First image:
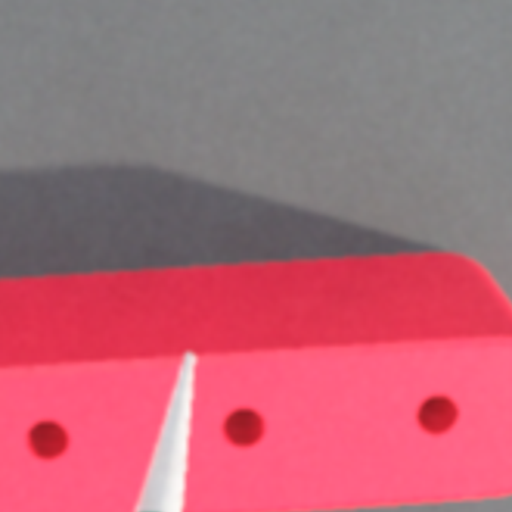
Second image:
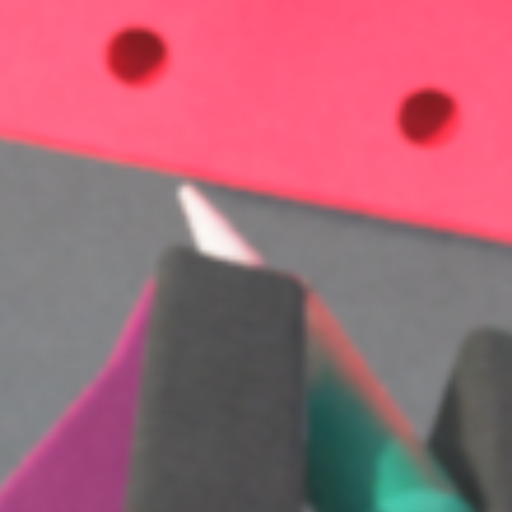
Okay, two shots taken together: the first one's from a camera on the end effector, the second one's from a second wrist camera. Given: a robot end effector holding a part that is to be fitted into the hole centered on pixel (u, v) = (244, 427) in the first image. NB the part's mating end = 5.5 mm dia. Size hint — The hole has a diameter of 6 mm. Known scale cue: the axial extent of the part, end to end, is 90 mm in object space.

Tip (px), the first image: [189, 357]
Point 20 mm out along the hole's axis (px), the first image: [257, 488]
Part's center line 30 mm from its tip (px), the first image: [164, 484]
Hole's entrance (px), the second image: [137, 57]
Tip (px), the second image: [188, 192]
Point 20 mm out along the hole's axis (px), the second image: [121, 133]
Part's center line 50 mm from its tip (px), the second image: [290, 355]
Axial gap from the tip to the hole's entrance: 1.5 mm
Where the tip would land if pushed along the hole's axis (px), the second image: [188, 186]
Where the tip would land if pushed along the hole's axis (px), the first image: [188, 353]

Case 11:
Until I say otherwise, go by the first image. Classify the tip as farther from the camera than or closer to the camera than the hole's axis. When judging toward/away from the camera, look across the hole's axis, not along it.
Closer

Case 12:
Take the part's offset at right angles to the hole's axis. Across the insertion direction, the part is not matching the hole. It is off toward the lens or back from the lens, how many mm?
Toward the lens, 11.9 mm.

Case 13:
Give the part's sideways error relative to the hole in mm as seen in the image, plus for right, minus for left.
-5.4 mm

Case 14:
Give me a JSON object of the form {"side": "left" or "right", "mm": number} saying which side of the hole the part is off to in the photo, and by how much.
{"side": "left", "mm": 5.4}

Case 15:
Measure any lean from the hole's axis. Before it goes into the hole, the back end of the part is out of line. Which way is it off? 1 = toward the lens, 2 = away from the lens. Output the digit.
2

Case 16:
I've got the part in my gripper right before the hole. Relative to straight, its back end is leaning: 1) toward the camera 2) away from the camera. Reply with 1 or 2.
2

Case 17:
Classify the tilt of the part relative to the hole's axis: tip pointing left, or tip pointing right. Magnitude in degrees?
Right, 10.2°

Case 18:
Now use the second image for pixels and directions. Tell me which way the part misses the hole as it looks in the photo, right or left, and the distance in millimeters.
Right, 6.4 millimeters

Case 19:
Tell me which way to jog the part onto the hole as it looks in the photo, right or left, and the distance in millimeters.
Left, 6.4 millimeters
